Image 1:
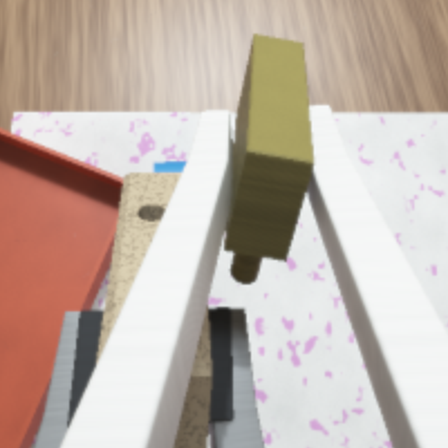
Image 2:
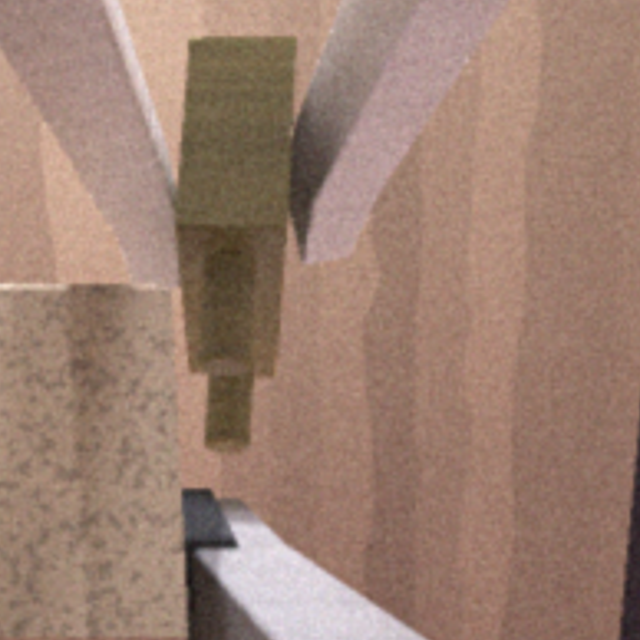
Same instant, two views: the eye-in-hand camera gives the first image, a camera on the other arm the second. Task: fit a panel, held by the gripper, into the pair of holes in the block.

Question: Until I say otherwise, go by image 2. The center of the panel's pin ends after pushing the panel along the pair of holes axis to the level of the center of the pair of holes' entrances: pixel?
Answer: (226,439)
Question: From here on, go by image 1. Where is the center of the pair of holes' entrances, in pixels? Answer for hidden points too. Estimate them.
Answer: (149,251)
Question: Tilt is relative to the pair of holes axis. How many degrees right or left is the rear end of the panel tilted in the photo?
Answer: 6° right.
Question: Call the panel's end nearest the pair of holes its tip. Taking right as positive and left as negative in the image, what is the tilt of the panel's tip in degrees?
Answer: -6°
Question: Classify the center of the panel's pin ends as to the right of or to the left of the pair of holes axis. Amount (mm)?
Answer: 25.1 mm right
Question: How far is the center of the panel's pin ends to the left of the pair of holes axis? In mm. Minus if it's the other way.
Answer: -25.1
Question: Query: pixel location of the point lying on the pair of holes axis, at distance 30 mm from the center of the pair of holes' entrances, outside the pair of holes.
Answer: (153,147)
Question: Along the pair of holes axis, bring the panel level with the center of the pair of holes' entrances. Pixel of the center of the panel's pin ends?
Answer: (245,237)
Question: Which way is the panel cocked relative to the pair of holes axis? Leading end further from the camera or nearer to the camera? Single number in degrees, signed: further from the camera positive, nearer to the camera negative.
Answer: 9
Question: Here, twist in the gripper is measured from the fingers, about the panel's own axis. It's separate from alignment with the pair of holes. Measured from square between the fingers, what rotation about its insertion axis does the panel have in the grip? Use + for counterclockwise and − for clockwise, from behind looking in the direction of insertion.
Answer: -2°
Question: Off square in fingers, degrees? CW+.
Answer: +2°
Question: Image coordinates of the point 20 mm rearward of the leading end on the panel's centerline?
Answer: (260,165)
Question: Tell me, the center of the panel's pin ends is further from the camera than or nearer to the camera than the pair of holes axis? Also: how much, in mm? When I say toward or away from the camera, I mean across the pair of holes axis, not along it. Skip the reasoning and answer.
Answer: 6.7 mm further
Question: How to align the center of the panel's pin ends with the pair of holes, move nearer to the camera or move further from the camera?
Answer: nearer
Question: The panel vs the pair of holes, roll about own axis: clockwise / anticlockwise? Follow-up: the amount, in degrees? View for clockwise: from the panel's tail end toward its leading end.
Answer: 7° clockwise
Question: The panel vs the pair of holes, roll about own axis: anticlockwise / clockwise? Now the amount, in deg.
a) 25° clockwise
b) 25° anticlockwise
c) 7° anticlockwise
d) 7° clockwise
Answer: d
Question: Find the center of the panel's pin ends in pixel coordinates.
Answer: (246,223)
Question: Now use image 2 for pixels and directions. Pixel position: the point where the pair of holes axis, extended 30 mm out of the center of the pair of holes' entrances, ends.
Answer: (45,244)
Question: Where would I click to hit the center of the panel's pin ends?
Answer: (225,411)
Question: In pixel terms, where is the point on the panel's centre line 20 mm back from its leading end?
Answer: (233,283)
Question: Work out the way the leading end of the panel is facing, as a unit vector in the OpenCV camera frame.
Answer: [-0.10, 0.95, -0.29]
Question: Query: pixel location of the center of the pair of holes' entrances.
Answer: (44,423)
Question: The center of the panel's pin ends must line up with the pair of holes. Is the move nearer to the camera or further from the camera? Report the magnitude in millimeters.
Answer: 6.6 mm nearer
